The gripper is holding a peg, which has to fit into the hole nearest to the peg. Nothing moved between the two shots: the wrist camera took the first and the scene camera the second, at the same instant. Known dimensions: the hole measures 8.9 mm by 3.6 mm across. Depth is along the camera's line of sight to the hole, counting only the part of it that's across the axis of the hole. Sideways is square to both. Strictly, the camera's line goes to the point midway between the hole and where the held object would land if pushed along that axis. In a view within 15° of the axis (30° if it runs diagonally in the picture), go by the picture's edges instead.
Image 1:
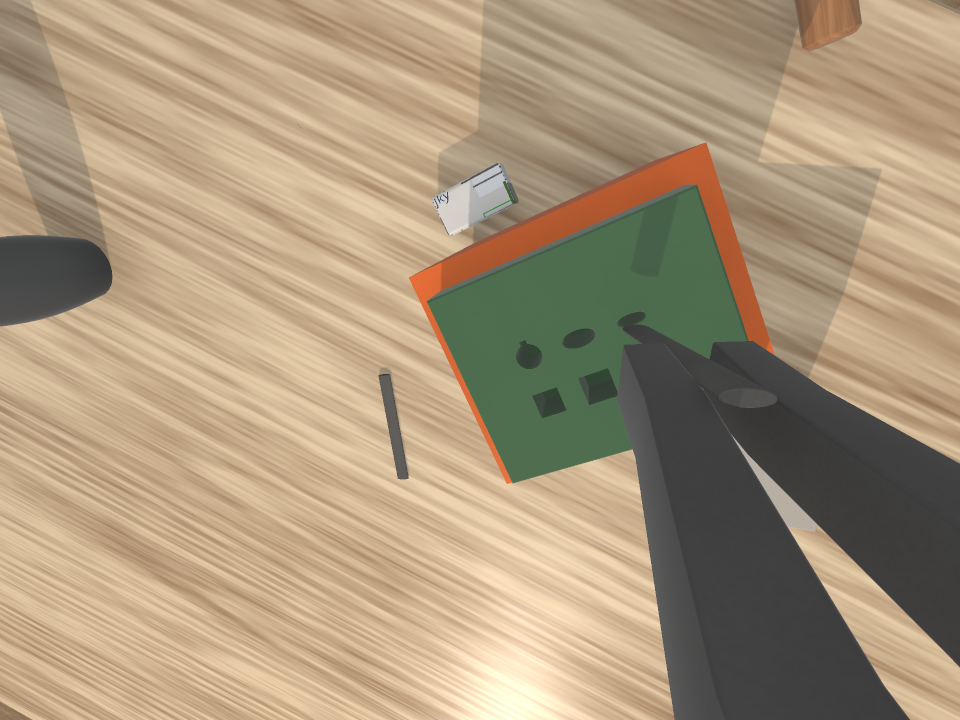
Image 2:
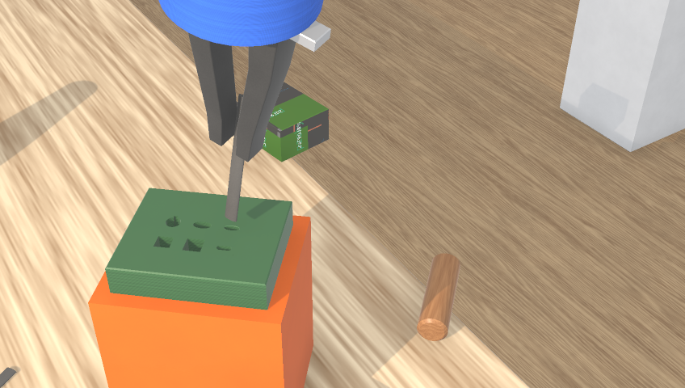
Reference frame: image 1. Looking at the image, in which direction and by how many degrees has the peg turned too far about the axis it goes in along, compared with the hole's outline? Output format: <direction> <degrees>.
clockwise 24
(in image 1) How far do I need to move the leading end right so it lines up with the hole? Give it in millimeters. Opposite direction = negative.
-0.4
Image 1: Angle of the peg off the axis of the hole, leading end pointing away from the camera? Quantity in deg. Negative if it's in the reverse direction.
5
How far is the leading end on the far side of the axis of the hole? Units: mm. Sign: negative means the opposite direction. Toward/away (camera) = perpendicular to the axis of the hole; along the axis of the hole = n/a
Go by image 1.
1.3
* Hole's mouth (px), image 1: (631, 319)
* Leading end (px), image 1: (636, 329)
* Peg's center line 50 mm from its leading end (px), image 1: (688, 361)
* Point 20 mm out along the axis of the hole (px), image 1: (637, 337)
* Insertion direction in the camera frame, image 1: [0.20, -0.31, 0.93]
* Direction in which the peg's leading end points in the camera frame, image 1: [0.10, -0.18, 0.98]
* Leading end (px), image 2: (230, 218)
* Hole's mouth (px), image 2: (231, 227)
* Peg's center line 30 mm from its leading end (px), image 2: (236, 174)
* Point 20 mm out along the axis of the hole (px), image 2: (229, 200)
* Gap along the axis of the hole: 7.9 mm
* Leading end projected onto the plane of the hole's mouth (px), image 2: (231, 229)
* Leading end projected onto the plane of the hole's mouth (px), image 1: (634, 322)
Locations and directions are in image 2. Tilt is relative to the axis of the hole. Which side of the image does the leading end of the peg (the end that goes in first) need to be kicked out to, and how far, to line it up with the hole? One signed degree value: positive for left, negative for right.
-10°
